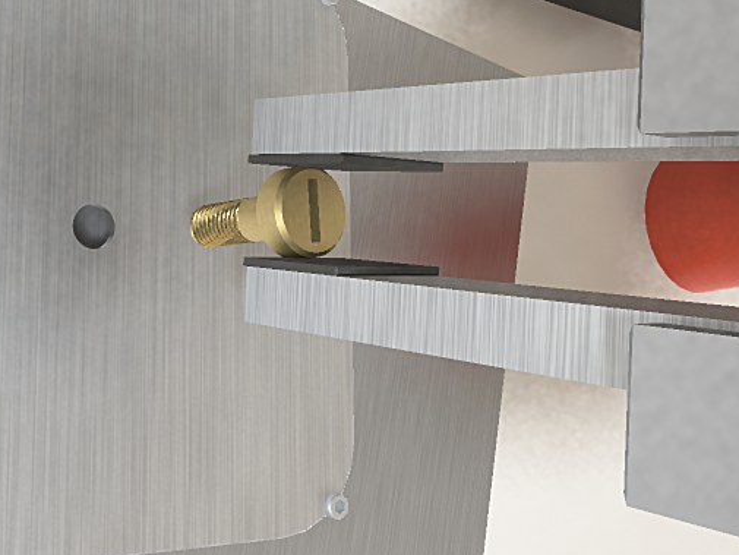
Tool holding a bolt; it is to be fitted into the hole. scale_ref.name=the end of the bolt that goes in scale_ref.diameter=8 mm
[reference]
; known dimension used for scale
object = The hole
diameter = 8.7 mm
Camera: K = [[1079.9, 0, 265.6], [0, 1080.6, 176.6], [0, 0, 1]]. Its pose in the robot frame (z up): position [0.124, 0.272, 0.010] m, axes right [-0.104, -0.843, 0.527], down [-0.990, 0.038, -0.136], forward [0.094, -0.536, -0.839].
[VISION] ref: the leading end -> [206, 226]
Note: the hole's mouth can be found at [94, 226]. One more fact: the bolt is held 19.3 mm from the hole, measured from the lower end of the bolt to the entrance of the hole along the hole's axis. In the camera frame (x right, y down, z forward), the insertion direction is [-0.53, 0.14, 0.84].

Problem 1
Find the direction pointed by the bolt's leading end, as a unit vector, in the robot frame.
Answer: [0.02, 0.10, -0.99]

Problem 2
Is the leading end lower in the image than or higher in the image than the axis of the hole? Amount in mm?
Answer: lower, 4.6 mm

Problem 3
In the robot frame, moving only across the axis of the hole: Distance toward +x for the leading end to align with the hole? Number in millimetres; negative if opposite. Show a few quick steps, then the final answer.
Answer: Move toward the bottom of the picture ≈ -4.6 mm, along [-0.99, -0.14, 0.00]
Move further from the camera ≈ -13.3 mm, along [0.14, -0.99, 0.00]
x: -4.6 × -0.99 + -13.3 × 0.14 = 2.7 mm
Final answer: 2.7

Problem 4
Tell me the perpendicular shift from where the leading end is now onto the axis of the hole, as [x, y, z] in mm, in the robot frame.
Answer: [2.8, 13.8, 0.0]

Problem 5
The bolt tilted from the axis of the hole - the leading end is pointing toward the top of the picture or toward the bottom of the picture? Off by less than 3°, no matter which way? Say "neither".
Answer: neither

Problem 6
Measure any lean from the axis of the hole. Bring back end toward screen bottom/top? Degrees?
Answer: Toward screen top, 2°

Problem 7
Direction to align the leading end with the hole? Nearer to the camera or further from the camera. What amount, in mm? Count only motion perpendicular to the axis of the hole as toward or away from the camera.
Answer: nearer, 13.3 mm

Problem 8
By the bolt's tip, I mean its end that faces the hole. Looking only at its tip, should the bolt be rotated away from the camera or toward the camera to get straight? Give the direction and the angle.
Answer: Away from the camera, 6°

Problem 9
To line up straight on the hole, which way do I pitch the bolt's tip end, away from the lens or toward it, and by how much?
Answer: Away from the lens, 6°

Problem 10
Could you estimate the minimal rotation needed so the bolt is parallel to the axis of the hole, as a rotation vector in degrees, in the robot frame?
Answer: [-6, 1, 0]

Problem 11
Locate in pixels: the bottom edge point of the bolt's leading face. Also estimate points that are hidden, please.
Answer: [210, 246]

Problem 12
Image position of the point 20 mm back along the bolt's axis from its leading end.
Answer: [273, 216]

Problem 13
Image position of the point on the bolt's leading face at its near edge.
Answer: [189, 230]

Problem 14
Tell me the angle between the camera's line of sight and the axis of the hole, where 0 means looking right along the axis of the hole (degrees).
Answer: 24°

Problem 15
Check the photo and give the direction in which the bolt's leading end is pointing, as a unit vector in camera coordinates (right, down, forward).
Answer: [-0.61, 0.12, 0.78]

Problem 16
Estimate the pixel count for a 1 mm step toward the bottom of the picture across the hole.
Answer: 5.2

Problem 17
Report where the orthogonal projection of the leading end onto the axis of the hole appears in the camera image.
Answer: [136, 215]

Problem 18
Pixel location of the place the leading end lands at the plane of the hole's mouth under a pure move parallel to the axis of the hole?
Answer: [159, 235]
